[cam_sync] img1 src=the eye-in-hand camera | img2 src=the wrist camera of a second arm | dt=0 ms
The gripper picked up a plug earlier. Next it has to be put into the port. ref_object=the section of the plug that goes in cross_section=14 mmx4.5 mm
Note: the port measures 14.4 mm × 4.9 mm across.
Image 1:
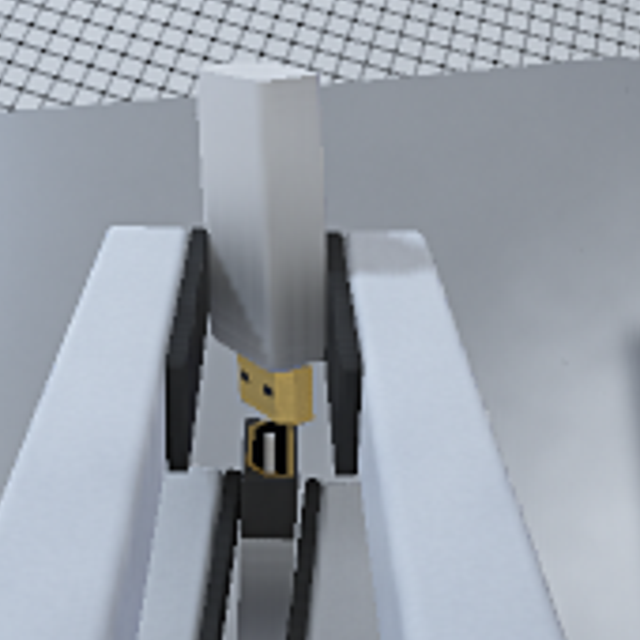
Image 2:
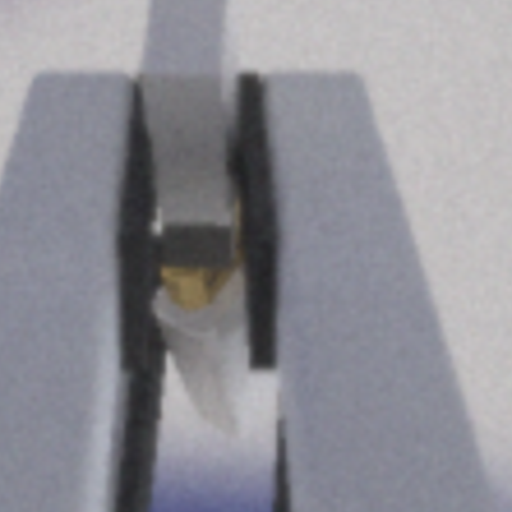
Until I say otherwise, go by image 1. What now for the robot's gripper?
Swing the plug's back end 5 degrees right and 4 degrees toward the camera, pivoting on its tip. Turn it 31 degrees clockwise, as seen from its back end. Then slide it straight in.
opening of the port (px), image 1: (270, 446)
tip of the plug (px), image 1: (272, 408)
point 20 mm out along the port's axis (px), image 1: (276, 318)
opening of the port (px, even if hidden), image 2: (205, 208)
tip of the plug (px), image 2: (207, 236)
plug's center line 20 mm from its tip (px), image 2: (228, 304)
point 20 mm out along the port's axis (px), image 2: (212, 291)
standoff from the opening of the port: 6.3 mm
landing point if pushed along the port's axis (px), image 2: (205, 208)
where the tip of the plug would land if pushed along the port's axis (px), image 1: (270, 446)
